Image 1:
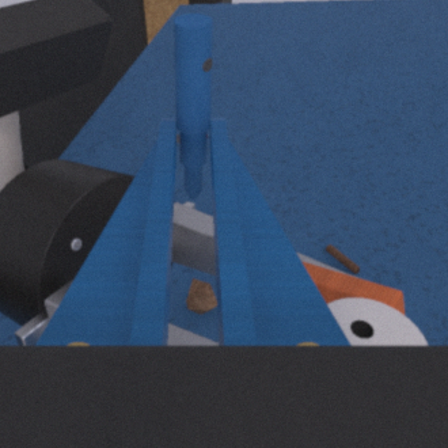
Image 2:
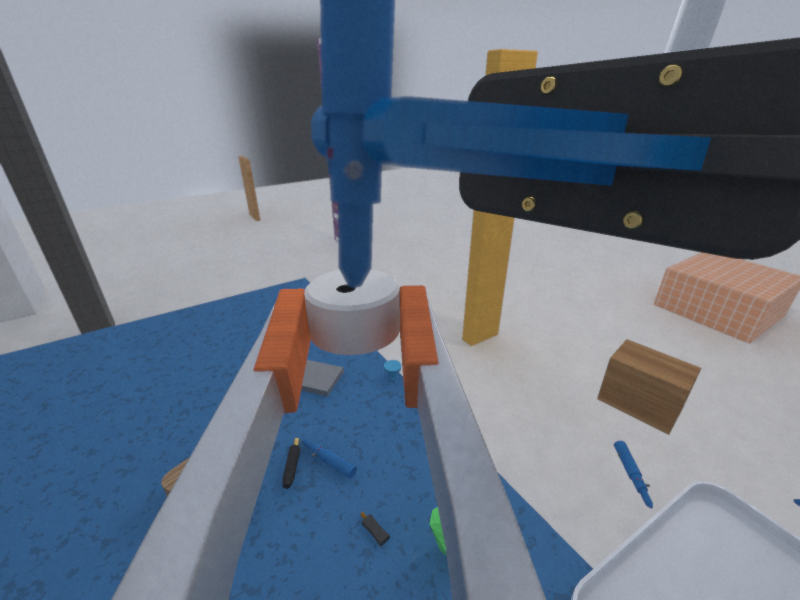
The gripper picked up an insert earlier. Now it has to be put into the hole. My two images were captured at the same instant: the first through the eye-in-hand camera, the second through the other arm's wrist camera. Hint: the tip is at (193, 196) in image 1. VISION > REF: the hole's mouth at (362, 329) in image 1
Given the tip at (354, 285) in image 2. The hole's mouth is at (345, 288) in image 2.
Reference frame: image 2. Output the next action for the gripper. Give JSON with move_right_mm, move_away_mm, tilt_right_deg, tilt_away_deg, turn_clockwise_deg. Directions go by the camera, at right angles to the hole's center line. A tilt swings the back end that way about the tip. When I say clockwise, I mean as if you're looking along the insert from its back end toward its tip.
{"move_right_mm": -2.2, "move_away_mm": 58.7, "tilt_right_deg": -4, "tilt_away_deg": -5, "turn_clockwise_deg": 0}
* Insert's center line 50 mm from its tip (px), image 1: (193, 65)
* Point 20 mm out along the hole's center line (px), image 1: (368, 277)
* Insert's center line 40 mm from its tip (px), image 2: (357, 36)
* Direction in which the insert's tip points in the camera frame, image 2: [-0.05, 0.94, 0.35]
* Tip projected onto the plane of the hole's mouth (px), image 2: (362, 401)
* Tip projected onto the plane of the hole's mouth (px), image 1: (195, 262)
